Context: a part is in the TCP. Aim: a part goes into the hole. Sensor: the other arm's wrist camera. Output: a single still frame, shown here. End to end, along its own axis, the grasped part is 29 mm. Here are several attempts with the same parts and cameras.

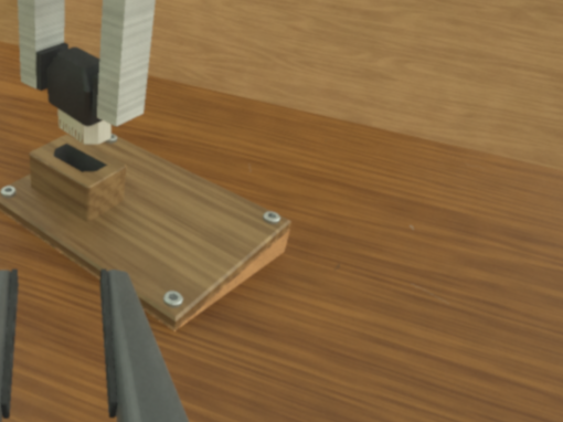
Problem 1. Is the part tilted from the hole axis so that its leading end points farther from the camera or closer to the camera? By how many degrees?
3 deg farther

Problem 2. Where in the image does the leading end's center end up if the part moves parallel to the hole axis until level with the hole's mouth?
[81, 156]

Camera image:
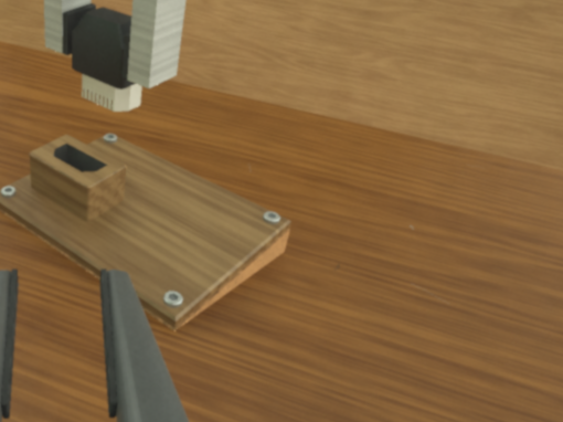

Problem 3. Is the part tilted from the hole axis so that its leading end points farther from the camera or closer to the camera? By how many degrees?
0 deg

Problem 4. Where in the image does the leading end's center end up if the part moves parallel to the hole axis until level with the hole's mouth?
[104, 161]

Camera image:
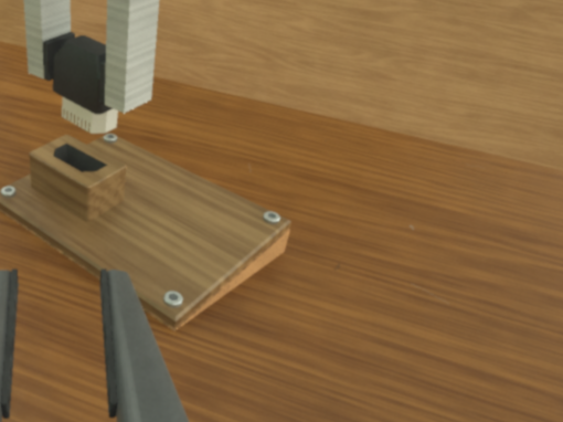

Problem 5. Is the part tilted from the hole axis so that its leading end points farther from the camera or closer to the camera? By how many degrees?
2 deg farther

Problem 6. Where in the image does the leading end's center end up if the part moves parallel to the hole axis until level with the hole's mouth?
[84, 153]

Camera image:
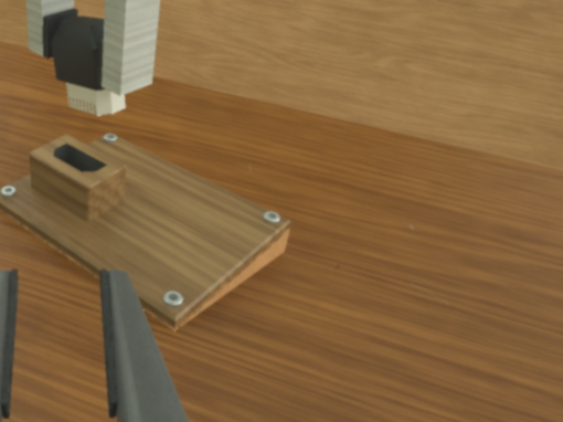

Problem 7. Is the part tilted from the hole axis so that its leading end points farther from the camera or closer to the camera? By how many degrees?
7 deg closer

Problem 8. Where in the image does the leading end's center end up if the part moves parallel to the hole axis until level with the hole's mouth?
[92, 163]

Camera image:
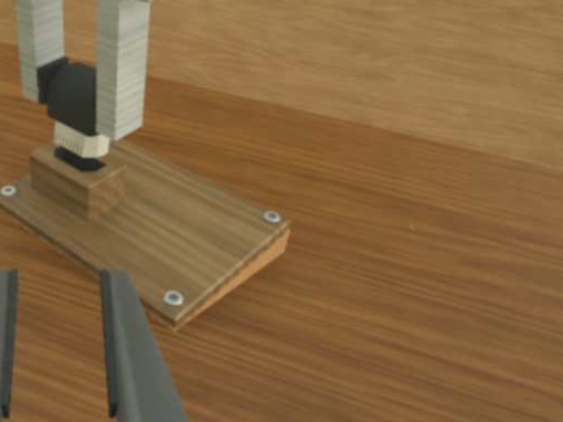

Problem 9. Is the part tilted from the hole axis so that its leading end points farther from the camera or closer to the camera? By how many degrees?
5 deg closer

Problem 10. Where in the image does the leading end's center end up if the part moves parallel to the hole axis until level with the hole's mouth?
[77, 158]

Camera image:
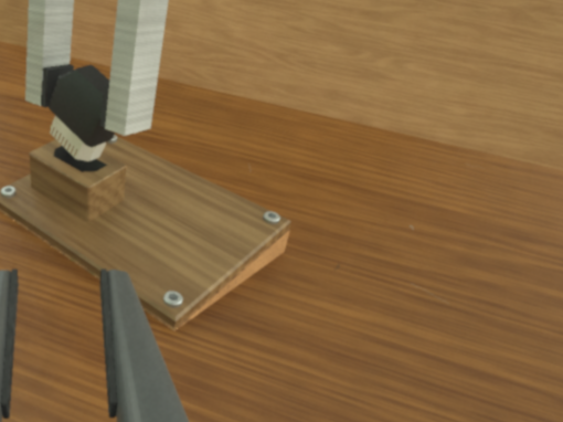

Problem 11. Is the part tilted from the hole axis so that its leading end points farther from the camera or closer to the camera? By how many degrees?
9 deg farther

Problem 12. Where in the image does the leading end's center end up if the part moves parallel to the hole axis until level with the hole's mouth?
[71, 154]

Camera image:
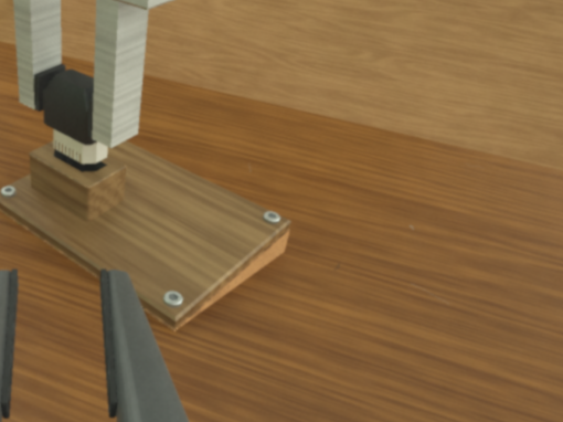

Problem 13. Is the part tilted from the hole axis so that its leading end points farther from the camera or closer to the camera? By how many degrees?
0 deg

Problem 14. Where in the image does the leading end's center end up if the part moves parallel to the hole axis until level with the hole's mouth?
[77, 158]

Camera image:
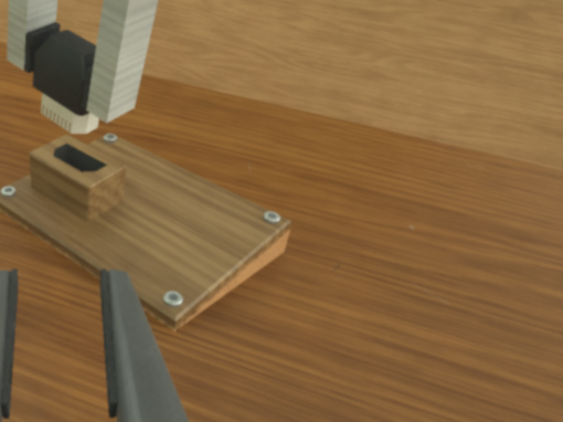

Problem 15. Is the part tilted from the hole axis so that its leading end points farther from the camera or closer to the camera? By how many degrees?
6 deg farther

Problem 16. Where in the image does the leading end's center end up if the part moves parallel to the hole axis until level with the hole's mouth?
[65, 164]
